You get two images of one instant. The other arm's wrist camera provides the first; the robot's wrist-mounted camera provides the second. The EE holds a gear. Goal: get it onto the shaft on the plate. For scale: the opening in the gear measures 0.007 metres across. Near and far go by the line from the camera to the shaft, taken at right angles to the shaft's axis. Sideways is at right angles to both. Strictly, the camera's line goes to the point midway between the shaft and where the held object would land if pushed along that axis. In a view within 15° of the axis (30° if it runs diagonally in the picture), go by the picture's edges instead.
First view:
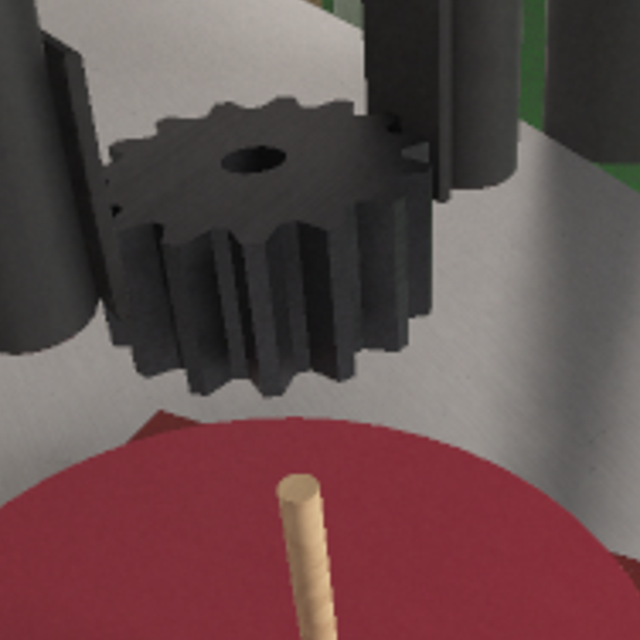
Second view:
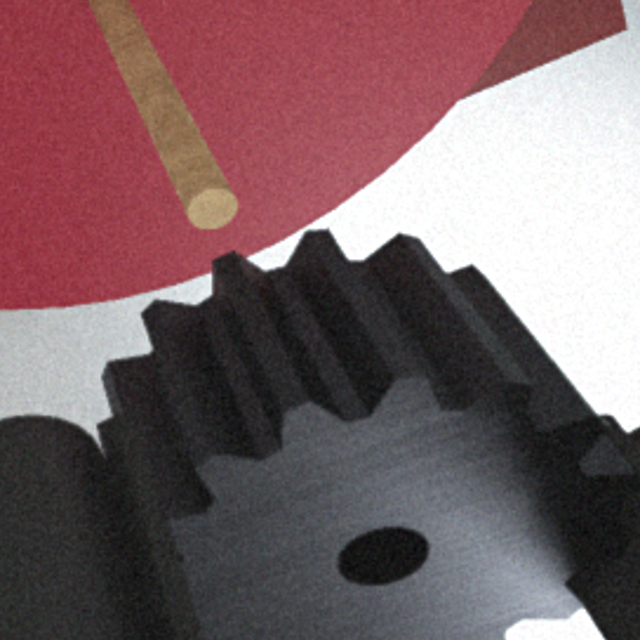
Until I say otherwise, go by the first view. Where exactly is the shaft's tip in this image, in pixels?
(298, 487)
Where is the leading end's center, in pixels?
(269, 297)
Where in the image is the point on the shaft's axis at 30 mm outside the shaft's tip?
(275, 298)
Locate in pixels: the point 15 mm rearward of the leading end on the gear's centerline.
(255, 181)
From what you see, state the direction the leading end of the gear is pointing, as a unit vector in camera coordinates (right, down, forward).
[0.03, 0.72, 0.69]
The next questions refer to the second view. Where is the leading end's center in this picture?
(301, 394)
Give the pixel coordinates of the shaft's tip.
(212, 209)
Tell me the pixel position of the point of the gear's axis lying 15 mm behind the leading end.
(369, 529)
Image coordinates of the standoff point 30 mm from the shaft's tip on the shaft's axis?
(306, 396)
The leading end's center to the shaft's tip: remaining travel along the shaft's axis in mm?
30.1 mm
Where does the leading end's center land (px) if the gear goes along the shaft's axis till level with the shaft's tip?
(208, 206)
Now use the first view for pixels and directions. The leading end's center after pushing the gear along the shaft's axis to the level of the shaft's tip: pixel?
(293, 487)
